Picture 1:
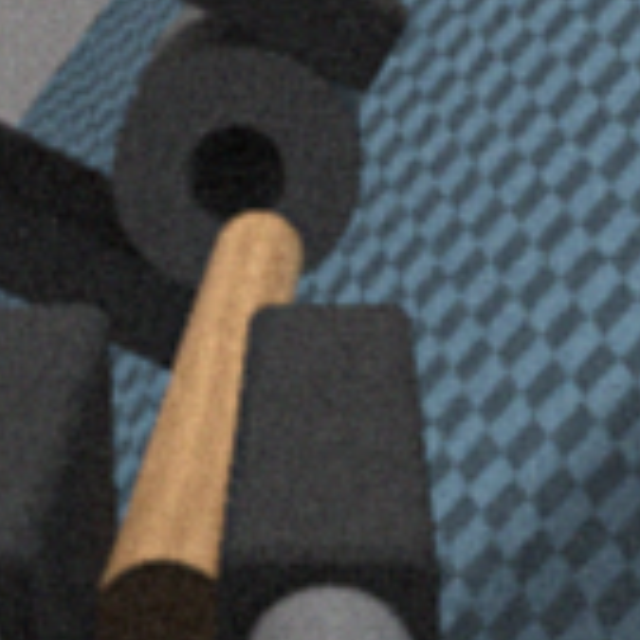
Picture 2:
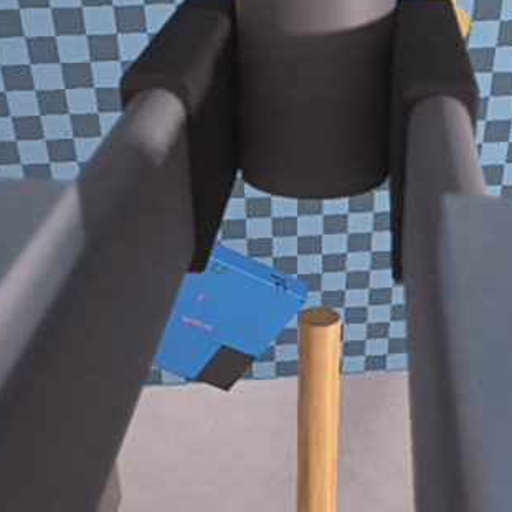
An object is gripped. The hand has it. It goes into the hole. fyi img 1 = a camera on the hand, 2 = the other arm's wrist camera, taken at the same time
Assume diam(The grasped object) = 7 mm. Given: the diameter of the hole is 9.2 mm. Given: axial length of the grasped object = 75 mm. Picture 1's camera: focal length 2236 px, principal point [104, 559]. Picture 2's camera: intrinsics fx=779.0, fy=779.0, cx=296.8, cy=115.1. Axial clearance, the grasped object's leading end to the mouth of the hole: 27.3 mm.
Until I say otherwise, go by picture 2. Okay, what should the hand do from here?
Shift the object 1.1 mm left and 2.7 mm toward the camera. Then slide it straight in.
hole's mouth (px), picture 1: [236, 174]
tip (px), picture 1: [258, 256]
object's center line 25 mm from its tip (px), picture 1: [236, 343]
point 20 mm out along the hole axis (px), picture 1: [226, 227]
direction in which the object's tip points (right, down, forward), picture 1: [0.13, -0.37, 0.92]
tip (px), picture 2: [319, 316]
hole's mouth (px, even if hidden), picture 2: [314, 171]
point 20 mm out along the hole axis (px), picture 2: [313, 285]
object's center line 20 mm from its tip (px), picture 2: [317, 418]
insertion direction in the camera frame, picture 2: [0.00, -0.96, -0.29]
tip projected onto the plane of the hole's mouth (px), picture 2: [321, 164]
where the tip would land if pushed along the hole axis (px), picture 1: [267, 180]
